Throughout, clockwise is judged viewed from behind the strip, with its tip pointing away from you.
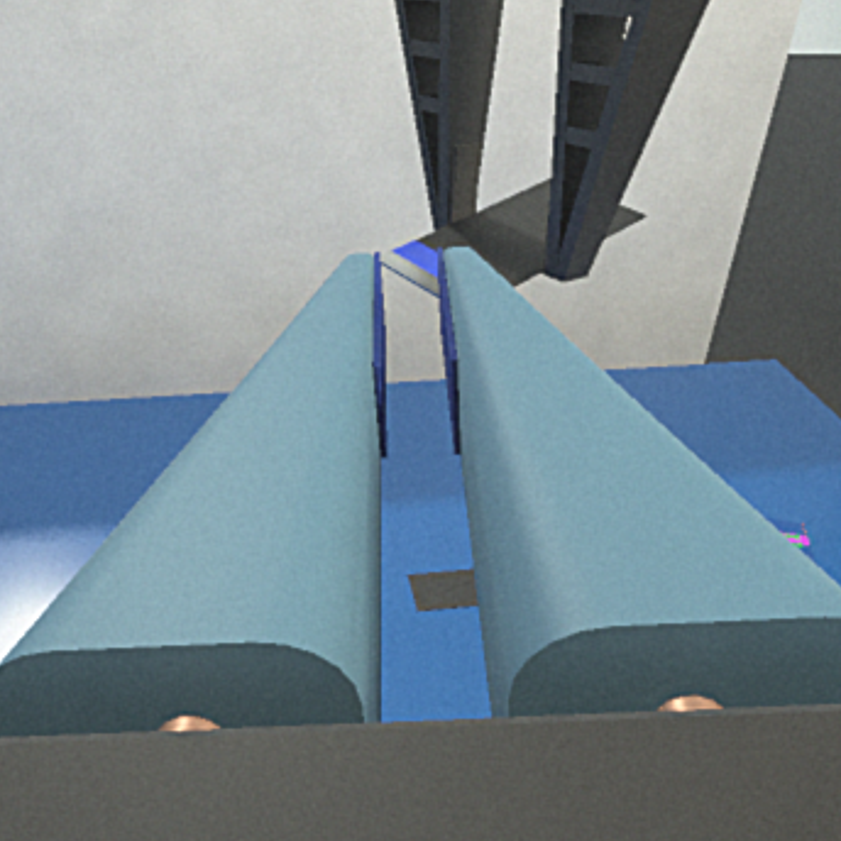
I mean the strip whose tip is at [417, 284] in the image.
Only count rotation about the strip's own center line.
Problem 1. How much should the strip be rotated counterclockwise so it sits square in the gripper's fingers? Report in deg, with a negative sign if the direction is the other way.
-6

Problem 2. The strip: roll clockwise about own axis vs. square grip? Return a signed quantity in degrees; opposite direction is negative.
-6
